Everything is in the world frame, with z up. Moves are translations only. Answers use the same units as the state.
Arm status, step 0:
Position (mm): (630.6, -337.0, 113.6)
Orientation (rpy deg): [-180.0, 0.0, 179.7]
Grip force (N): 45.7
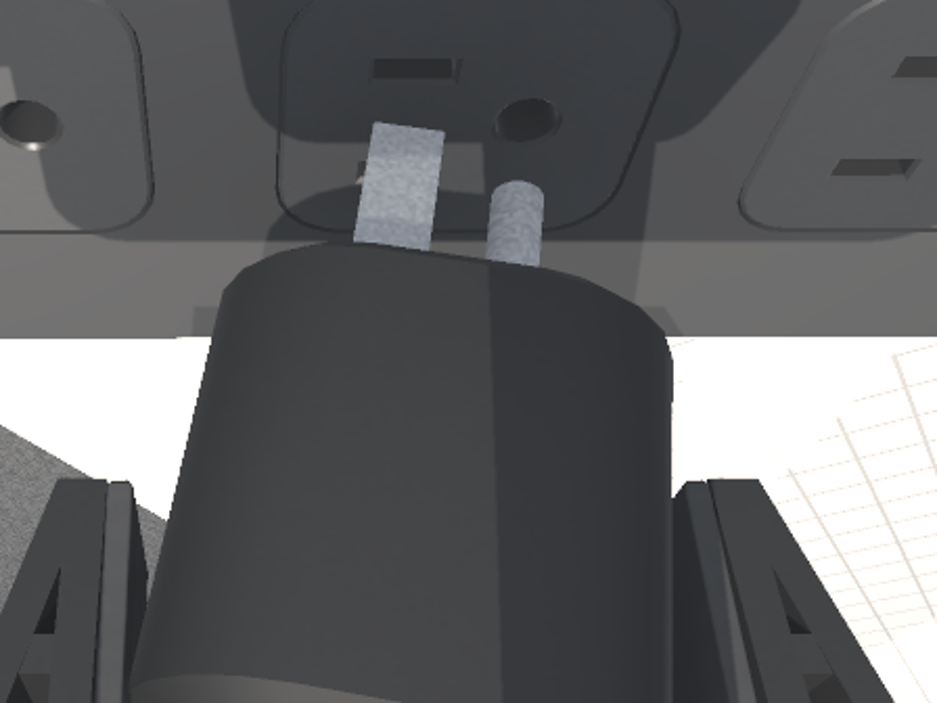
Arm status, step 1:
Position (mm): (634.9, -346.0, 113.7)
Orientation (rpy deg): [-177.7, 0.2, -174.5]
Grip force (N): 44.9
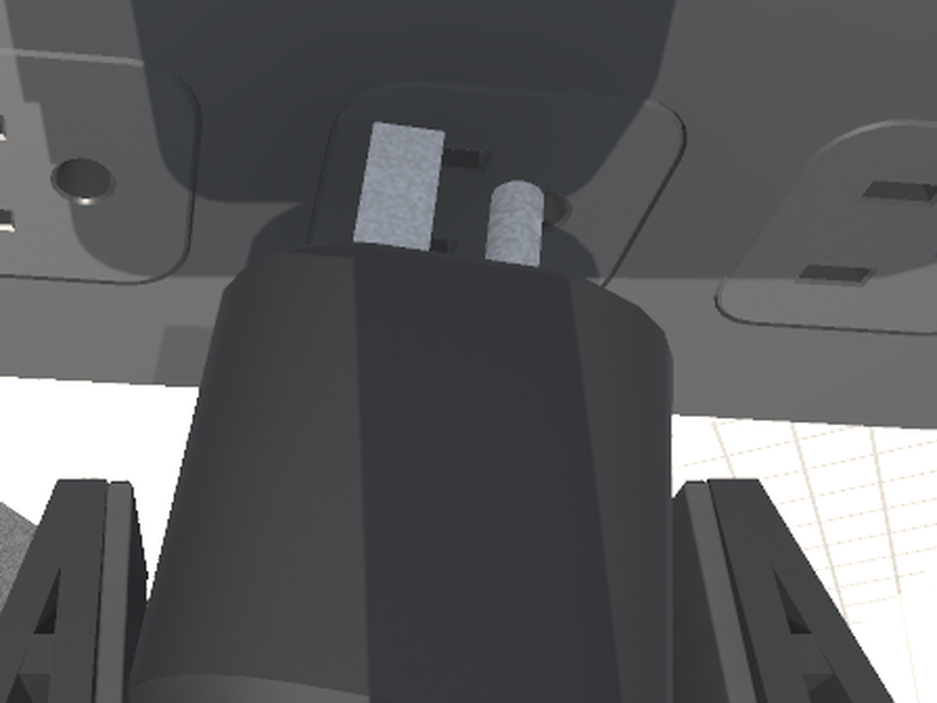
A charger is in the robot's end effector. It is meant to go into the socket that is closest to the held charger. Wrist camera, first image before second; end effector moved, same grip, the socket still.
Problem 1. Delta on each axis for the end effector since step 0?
(4.3, -9.0, 0.1)
